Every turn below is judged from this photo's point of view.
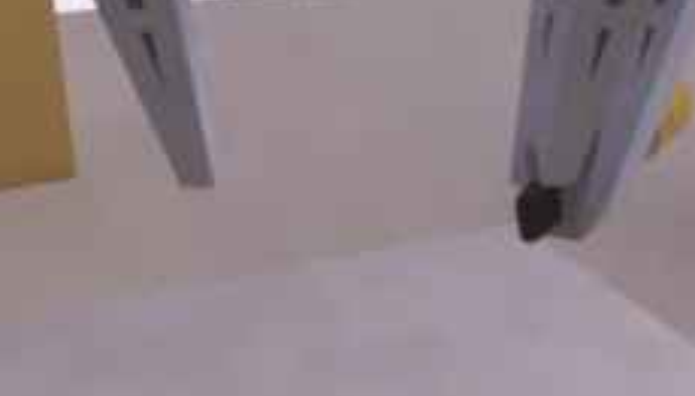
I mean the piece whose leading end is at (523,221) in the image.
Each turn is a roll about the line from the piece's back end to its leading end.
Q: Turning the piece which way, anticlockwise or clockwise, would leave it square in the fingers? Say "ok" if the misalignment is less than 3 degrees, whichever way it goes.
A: clockwise
